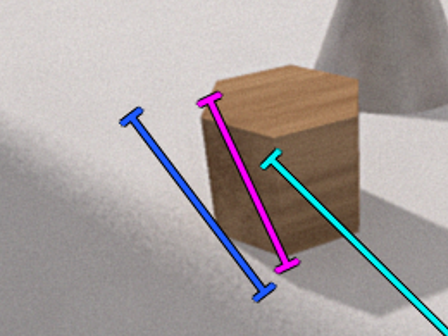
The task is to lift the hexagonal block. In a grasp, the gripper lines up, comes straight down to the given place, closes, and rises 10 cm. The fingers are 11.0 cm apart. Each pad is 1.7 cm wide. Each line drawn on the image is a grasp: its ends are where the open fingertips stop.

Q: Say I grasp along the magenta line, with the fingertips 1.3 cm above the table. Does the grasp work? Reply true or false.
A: true
